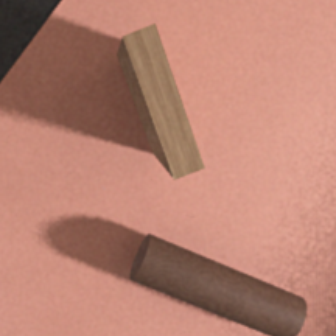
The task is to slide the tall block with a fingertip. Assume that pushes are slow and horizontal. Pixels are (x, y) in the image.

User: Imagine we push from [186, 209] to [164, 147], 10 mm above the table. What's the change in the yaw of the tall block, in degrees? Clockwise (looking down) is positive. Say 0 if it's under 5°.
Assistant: 0

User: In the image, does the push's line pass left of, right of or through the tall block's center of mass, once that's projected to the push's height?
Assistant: Through it

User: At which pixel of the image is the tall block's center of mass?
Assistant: [153, 102]

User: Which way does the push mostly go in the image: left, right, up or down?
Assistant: up
